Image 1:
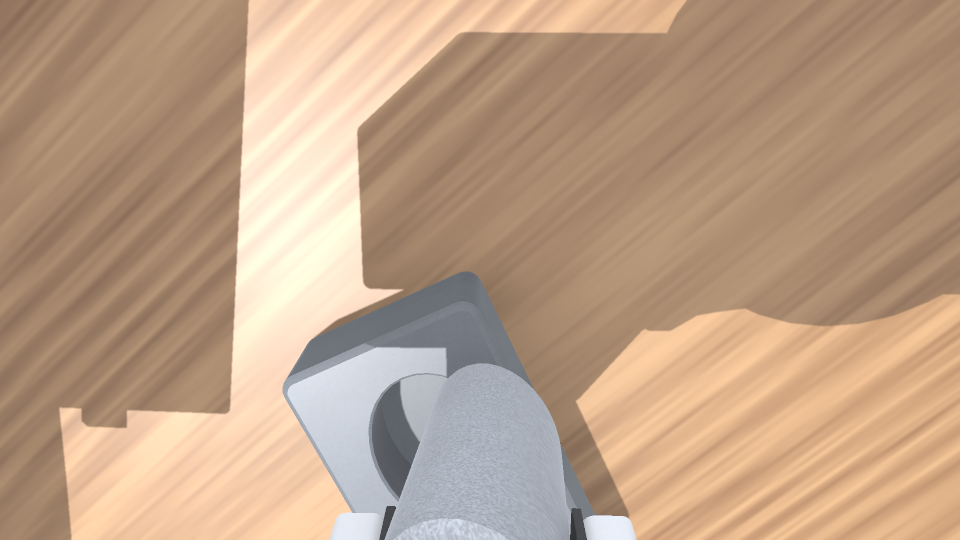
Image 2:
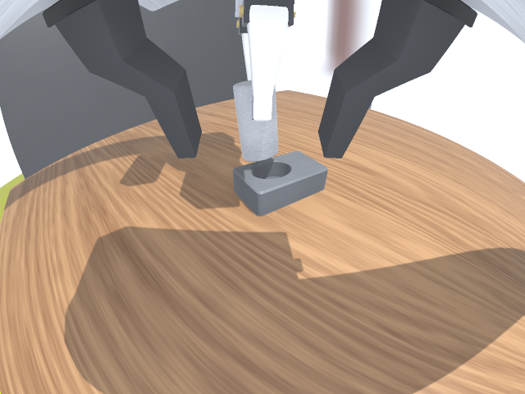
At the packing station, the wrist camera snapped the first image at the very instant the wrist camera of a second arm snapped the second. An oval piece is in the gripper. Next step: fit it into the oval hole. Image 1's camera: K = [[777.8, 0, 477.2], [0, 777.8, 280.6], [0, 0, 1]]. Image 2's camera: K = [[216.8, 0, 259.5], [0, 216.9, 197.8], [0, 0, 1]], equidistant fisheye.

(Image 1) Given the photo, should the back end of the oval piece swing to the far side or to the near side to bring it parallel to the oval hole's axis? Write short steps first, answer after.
If it were straight, the oval piece would be seen about 28° from end-on
It's seen about 22° from end-on
Its back end leans 28 - 22 = 6° to the near side, so its tip points to the far side
Final answer: Far side
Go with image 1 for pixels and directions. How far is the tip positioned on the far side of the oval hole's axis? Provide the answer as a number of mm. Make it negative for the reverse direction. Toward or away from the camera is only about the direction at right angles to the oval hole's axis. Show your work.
Image 1: tip at (497, 441), oval hole at (443, 454)
Image 2: tip at (260, 154), oval hole at (271, 169)
Let g be the gap along the axis, d the offset away from image 1's camera, and s the offset to the right in image 1
s ≈ 10.3 mm
In image 1 it looks -3.4 mm out along the axis: 0.49 g + 0.87 d - 0.06 s = -3.4
In image 2 it looks 12.1 mm out along the axis: 0.87 g + 0.08 d + 0.48 s = 12.1
Solving: g = 9.0 mm, d = -8.3 mm
Final answer: -8.3
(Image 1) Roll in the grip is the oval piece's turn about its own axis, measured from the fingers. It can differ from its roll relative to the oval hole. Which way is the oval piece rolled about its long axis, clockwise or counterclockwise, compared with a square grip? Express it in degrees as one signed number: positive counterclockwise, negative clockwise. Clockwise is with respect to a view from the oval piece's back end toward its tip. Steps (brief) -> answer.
Across its tip, its midline runs from (446, 457) to (548, 425)
Square in the fingers, that would run from (443, 439) to (551, 443)
So it's rolled about 21° counterclockwise
Final answer: 21
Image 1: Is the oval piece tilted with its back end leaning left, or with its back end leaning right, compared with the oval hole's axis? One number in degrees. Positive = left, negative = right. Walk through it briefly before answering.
Tip at (497, 441)
30 mm back along its center line: (488, 519)
If it were straight, that would be at (499, 539)
The difference has a component of 12.2 px left
At about 6.71 px/mm, that's 12.2 / 6.71 = 1.8 mm
Its back end leans asin(1.8 / 30) = 3° that way, so its tip points right
Final answer: 3
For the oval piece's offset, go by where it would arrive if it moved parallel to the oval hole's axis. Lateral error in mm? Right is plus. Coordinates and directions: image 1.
10.3 mm
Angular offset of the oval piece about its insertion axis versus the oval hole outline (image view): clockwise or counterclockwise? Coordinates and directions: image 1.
clockwise
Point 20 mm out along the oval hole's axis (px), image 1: (436, 511)
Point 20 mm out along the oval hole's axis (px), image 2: (272, 146)
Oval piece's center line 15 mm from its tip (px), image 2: (259, 138)
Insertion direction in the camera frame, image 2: [-0.02, 0.80, 0.60]
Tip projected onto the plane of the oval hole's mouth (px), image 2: (260, 163)
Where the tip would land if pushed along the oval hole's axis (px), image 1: (496, 419)
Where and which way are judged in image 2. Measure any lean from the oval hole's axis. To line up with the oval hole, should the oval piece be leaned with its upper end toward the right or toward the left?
Its upper end should be leaned toward the right.
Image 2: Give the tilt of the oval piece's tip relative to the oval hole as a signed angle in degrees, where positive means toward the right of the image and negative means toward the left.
+6°
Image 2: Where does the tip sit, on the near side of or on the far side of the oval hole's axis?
Far side
